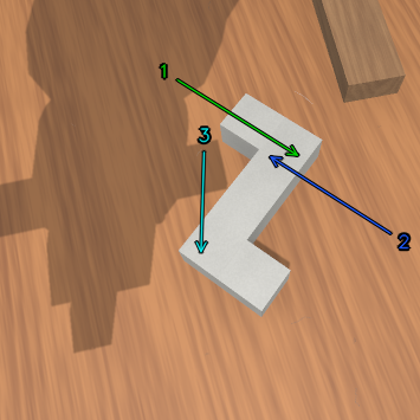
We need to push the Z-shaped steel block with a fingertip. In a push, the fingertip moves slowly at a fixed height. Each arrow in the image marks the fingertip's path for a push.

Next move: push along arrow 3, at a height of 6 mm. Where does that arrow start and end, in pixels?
From (204, 151) to (201, 251)

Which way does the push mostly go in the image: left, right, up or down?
down

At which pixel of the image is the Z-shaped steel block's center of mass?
(253, 200)

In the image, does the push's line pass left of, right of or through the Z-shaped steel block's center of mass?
Left of it

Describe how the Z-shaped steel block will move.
It slides, and turns counterclockwise by about 15° (seen from above).
